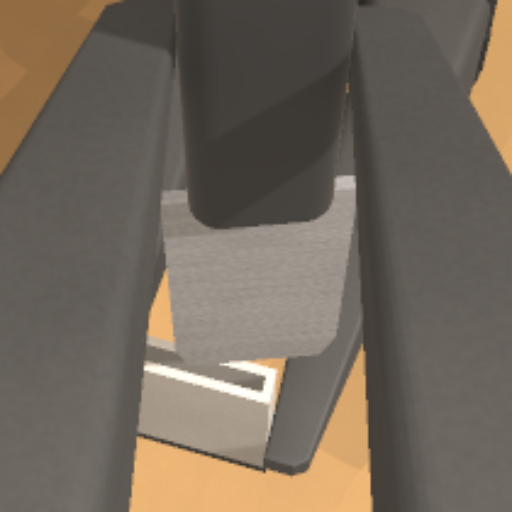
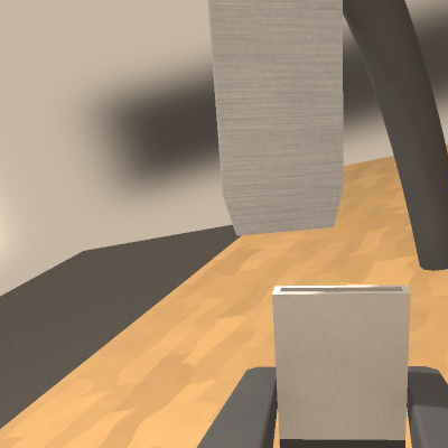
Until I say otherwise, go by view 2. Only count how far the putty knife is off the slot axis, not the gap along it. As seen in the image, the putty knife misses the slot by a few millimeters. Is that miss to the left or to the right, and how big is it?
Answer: To the left, 11.1 mm
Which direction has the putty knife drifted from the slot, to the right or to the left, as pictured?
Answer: It has drifted to the left.
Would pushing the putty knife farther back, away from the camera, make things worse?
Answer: Yes
